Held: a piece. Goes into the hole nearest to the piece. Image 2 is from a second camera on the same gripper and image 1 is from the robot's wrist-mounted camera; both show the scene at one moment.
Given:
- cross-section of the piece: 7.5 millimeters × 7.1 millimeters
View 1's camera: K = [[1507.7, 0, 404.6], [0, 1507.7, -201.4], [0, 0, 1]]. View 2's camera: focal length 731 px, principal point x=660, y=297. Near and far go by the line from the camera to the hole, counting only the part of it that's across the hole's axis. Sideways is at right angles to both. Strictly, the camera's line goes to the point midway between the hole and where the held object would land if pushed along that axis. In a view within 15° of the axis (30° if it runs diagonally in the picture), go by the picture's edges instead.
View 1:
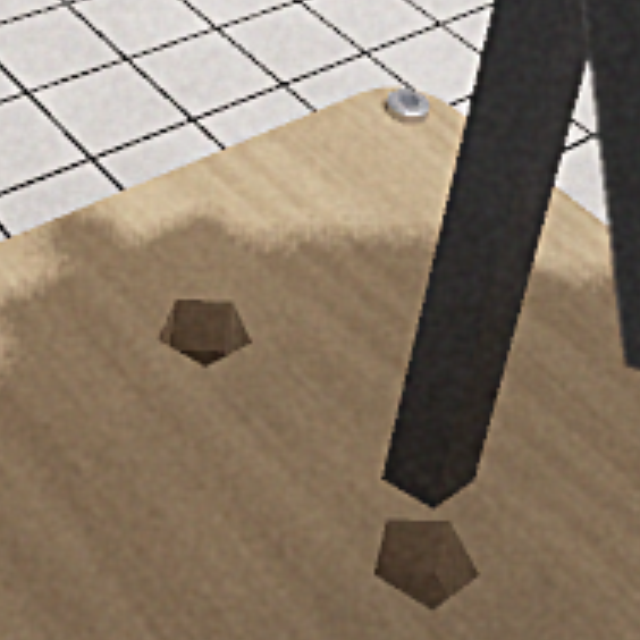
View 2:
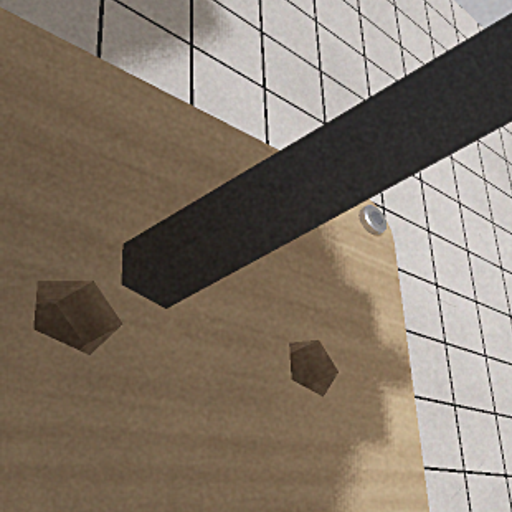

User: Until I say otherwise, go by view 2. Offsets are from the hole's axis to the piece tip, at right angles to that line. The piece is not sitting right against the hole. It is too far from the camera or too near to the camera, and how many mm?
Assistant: Too far from the camera, by 2 mm.
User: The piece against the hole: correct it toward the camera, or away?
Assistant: toward the camera
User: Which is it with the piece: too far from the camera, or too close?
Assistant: Too far from the camera, 2 mm.
